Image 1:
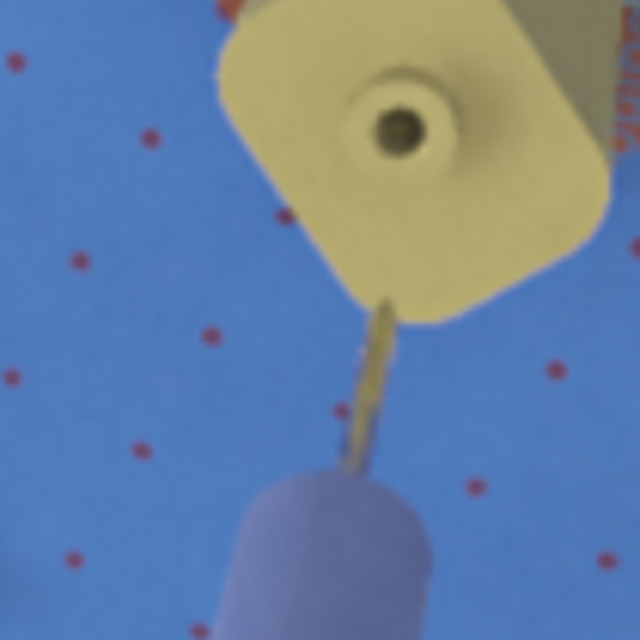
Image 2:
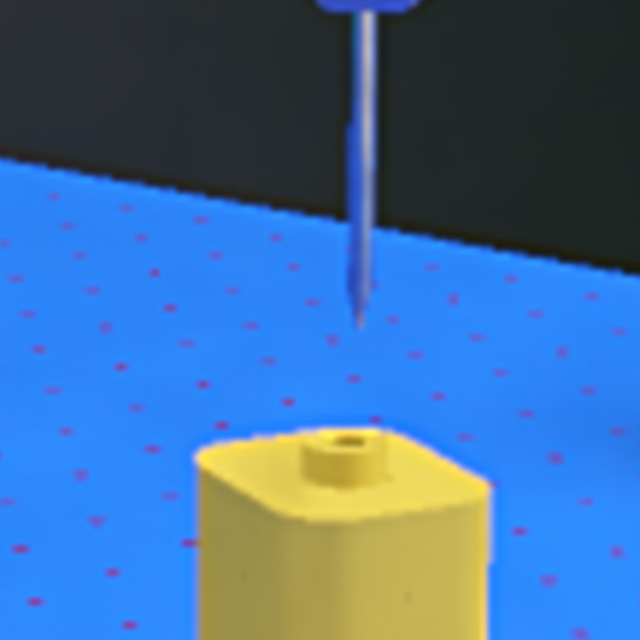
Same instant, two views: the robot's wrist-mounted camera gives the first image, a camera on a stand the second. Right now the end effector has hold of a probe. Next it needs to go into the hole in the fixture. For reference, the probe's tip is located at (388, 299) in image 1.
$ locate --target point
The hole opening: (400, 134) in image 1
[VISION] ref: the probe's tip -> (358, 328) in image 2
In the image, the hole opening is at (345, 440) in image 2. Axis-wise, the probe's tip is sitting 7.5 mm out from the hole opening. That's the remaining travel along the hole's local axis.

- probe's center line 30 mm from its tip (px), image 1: (333, 559)
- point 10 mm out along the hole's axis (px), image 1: (385, 187)
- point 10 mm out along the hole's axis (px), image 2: (346, 326)
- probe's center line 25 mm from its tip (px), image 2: (365, 36)
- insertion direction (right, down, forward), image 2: [-0.01, 0.93, 0.38]
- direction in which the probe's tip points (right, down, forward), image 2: [-0.03, 0.96, 0.28]
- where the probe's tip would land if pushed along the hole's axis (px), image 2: (358, 413)
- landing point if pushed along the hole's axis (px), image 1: (399, 255)
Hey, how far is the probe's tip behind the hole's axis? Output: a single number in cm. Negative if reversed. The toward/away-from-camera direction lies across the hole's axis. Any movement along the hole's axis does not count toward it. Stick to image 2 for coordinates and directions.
0.86
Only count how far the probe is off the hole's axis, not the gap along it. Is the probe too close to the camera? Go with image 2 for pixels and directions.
No.
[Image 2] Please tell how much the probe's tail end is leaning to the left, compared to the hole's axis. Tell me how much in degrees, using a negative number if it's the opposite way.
-1
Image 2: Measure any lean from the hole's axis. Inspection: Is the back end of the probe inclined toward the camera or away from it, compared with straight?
The back end is inclined 6° away from the camera.
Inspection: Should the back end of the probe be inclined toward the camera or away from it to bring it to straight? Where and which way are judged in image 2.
The back end should be inclined 6° toward the camera.
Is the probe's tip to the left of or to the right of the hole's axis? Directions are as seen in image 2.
right
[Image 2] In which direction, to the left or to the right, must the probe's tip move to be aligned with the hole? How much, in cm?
left, 0.11 cm
